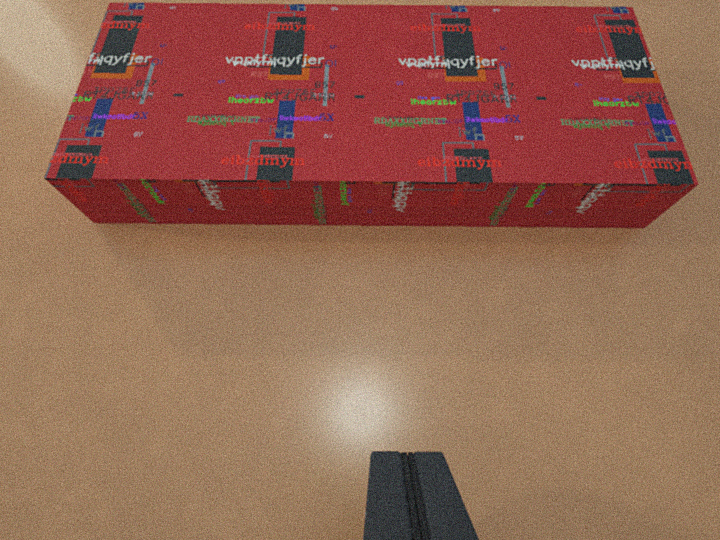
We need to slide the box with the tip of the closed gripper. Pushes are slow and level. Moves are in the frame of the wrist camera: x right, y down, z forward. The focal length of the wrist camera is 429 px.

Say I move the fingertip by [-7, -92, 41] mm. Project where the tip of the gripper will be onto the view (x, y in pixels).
[367, 125]

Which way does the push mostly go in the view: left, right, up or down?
up

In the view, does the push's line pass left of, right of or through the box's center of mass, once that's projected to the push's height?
Through it

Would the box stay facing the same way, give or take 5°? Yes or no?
Yes

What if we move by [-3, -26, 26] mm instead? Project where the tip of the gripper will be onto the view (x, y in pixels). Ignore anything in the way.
[383, 349]
